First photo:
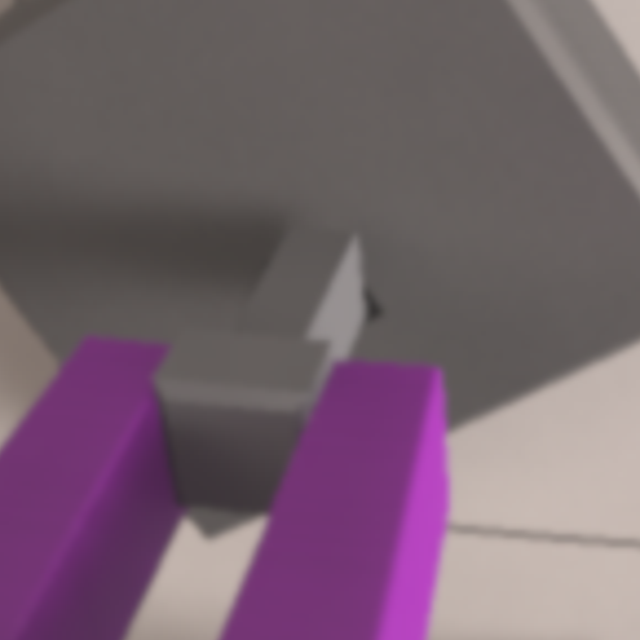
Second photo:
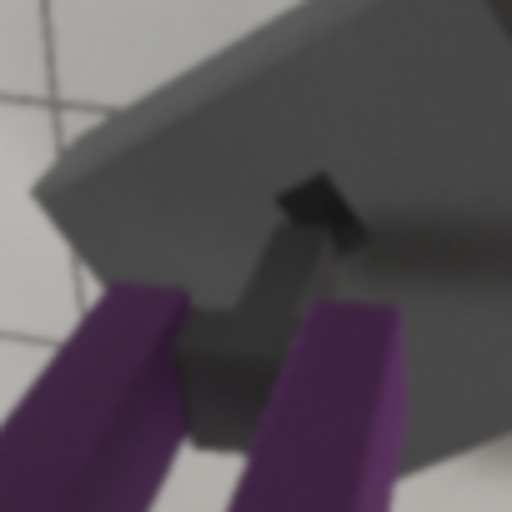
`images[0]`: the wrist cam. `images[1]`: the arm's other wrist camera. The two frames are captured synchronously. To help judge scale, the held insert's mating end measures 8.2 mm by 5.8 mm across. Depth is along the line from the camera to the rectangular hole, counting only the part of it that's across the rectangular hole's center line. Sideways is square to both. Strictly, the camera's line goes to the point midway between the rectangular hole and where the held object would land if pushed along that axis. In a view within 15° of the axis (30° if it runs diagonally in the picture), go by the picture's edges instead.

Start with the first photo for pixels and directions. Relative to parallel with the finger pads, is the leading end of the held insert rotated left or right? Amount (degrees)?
0°

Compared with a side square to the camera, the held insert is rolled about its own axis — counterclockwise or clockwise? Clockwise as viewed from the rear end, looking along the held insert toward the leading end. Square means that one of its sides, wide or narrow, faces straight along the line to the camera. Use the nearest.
Counterclockwise

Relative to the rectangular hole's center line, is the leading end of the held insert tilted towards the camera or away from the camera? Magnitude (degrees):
0°

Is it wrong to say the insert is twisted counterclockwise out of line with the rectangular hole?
Yes

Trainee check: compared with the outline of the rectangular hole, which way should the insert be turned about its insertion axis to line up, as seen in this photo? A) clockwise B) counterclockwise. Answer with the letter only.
B

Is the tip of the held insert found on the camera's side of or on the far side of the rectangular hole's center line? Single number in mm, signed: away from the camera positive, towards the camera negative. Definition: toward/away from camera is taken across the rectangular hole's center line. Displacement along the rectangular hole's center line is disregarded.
-4

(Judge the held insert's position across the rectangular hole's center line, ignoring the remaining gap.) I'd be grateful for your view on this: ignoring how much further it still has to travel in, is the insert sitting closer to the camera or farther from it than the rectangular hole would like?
closer

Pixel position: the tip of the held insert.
(327, 272)

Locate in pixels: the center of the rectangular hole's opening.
(323, 288)

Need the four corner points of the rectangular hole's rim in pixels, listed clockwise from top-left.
(261, 263), (322, 230), (385, 313), (324, 344)

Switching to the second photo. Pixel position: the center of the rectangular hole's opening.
(324, 218)

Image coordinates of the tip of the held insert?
(307, 259)

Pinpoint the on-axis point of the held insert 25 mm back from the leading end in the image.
(245, 399)

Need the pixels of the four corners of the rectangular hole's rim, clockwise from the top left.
(273, 198), (324, 170), (375, 239), (324, 265)

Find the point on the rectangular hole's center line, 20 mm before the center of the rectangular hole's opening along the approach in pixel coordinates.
(275, 322)

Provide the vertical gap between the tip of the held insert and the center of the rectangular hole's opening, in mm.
3 mm

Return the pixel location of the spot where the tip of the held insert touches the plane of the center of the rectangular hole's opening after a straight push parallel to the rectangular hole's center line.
(313, 245)

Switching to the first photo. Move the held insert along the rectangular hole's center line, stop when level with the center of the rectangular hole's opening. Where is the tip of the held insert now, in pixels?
(335, 255)
